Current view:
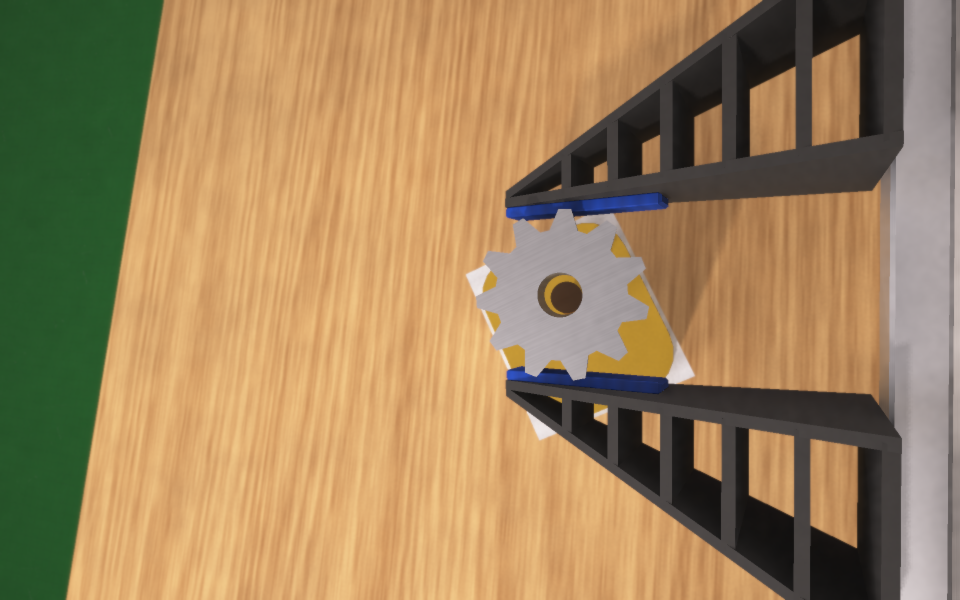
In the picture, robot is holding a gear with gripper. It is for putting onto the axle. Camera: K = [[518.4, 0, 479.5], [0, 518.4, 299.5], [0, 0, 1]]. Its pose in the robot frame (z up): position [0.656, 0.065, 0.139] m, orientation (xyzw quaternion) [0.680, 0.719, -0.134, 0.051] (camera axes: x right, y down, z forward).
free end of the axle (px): (566,297)
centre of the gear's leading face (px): (564,294)
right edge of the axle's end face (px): (582,297)
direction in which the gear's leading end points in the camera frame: [0.23, -0.01, 0.97]
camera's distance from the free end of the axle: 10.5 cm
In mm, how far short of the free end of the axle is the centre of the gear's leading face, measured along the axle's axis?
Can't tell exactly from nearly end-on: about 0 to 11 mm. A look from the side would settle it.
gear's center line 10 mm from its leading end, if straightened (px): (560,290)
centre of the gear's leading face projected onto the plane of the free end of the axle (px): (566,297)
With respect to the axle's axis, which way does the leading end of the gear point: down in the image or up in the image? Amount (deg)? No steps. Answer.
up, 4°
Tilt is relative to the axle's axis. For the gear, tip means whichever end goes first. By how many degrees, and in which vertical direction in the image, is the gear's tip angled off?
4° up
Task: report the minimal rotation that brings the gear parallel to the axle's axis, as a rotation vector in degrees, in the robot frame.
[0, -4, 0]
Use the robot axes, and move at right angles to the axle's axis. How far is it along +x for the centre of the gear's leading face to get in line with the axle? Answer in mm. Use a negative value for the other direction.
0.0
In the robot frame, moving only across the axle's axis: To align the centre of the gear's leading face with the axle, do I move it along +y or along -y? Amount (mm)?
0.0 mm
